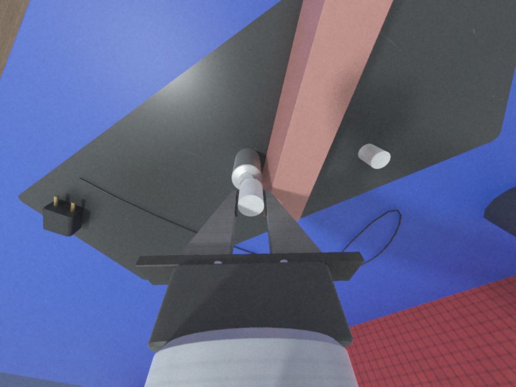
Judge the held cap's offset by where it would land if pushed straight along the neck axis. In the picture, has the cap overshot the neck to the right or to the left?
It has overshot to the right.

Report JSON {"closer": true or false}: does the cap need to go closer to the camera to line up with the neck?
{"closer": false}

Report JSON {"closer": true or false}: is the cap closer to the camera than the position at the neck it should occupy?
{"closer": true}

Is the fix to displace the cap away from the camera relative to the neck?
Yes
